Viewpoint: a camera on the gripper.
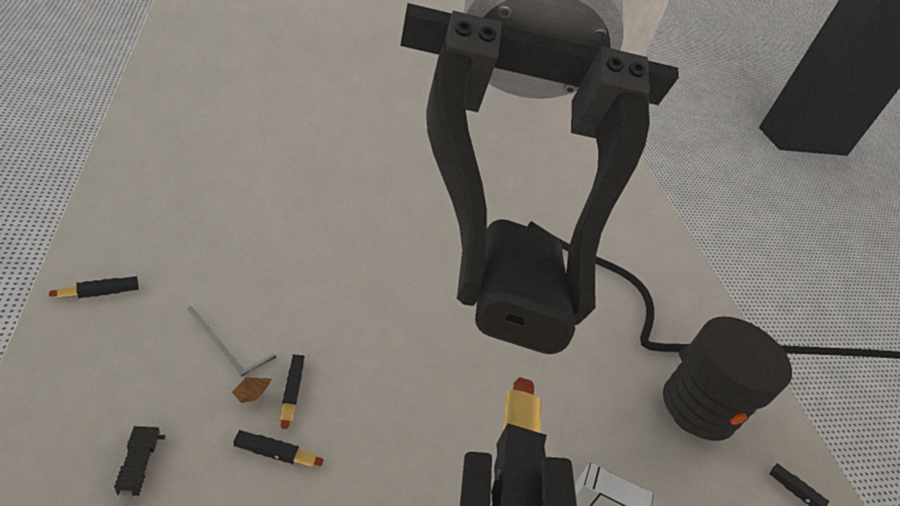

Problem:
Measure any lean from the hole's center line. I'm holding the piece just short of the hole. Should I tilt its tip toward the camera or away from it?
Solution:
Away from the camera.
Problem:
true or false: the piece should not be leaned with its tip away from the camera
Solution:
false
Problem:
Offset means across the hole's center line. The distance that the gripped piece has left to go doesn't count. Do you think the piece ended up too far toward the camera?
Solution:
Yes
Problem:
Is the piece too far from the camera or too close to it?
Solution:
Too close to the camera, by 1.3 mm.
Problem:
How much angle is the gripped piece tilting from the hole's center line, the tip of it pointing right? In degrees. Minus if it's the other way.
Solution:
4
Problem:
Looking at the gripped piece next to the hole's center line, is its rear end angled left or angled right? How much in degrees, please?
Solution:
Left, 4°
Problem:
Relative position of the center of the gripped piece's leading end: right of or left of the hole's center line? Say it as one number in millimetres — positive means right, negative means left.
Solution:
2.0
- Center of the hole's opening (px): [515, 320]
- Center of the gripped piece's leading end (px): [525, 380]
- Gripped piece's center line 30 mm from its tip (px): [517, 502]
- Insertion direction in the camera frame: [0.09, -0.43, 0.90]
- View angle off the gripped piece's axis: 48°
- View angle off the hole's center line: 32°
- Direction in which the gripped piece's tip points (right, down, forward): [0.15, -0.59, 0.80]
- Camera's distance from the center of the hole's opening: 16.5 cm
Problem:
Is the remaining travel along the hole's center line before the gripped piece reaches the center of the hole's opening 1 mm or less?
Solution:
No
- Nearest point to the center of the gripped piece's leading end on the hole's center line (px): [516, 385]
